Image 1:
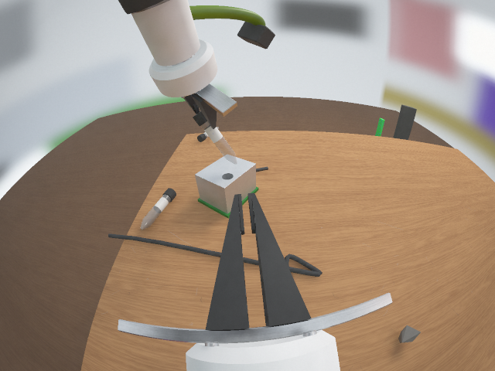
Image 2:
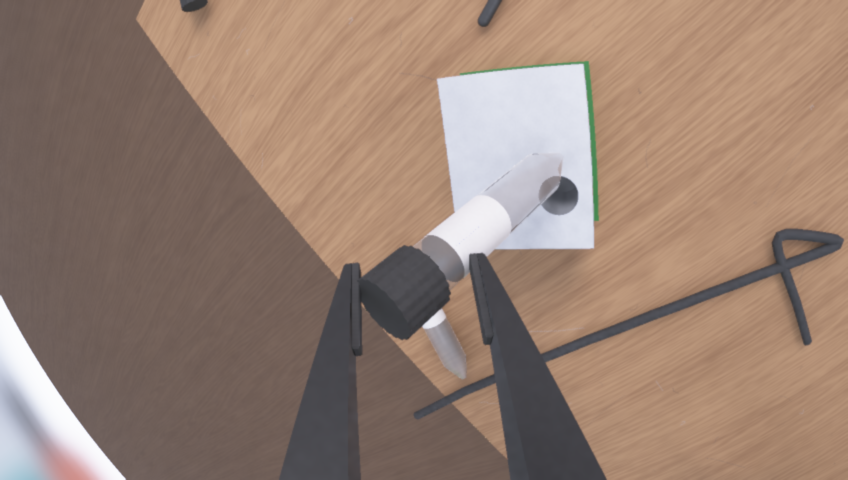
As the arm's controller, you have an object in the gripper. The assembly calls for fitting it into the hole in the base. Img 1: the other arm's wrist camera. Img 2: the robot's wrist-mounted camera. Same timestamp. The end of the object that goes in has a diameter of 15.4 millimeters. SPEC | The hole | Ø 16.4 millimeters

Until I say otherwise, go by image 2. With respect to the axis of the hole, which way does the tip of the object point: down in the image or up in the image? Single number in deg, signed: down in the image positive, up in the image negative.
-18
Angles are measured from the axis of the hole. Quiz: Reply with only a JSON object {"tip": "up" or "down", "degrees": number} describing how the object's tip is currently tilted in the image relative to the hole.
{"tip": "up", "degrees": 18}
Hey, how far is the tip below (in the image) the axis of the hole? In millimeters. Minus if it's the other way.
-17.8
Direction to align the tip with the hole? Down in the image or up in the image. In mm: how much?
Down, 17.8 mm
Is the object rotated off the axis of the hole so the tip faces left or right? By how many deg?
Right, 24 degrees
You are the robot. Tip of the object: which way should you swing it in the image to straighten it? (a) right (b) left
b
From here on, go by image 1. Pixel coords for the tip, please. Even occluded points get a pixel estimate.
(236, 163)
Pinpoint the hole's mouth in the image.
(227, 176)
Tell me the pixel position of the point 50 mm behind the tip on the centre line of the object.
(215, 135)
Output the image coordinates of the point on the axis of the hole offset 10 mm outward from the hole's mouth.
(227, 170)
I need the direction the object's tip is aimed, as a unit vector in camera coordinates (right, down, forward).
[0.53, 0.71, 0.47]
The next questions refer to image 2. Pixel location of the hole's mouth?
(558, 195)
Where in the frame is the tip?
(559, 157)
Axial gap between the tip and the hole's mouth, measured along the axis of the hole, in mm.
12.8 mm
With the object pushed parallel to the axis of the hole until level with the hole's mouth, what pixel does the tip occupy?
(560, 151)
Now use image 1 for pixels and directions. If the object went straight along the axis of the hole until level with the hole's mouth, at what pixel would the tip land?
(236, 171)
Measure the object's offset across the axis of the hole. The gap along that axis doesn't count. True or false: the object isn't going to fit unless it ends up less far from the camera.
True
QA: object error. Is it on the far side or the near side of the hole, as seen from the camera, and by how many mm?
Far side, 11.8 mm
